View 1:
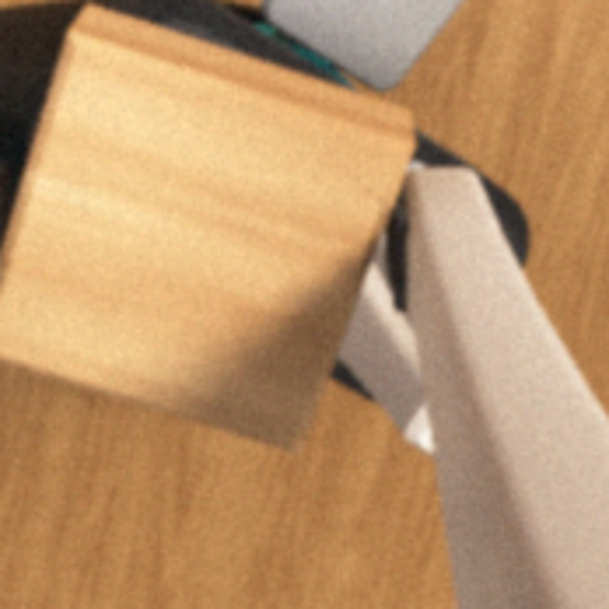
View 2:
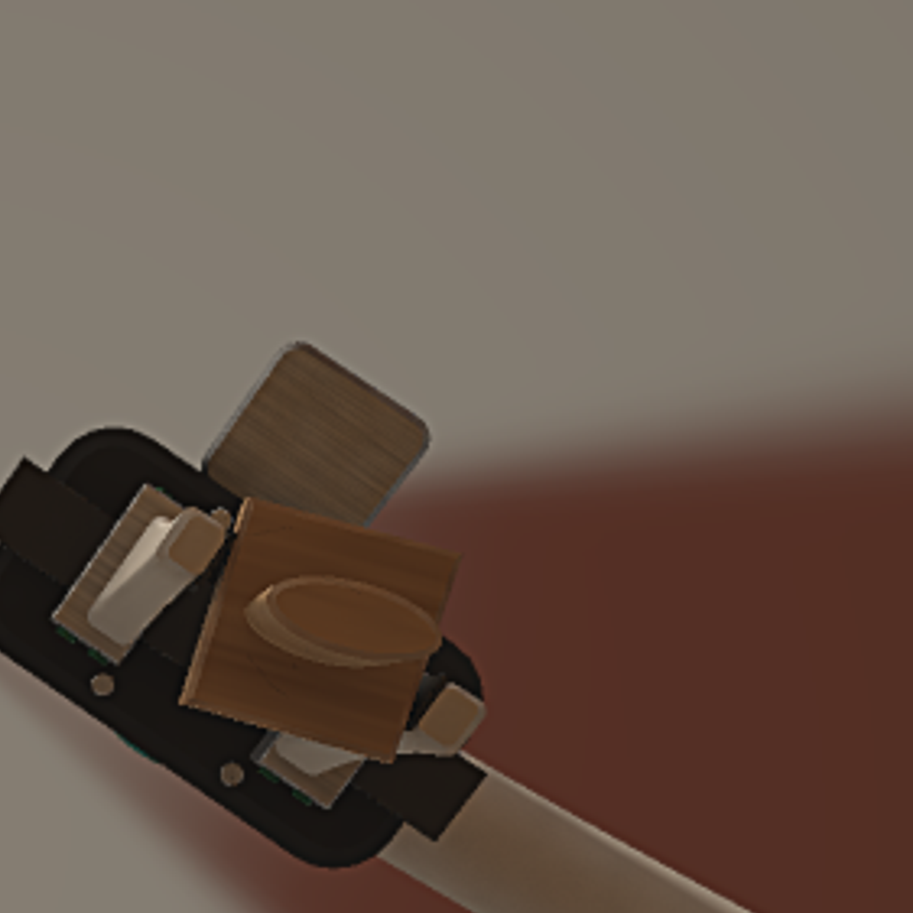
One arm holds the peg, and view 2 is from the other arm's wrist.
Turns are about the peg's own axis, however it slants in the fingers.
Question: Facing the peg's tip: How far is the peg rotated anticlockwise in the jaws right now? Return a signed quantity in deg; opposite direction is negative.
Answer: +18

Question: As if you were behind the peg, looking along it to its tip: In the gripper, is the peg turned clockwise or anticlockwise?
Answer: Clockwise

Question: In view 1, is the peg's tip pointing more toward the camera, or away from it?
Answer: Away
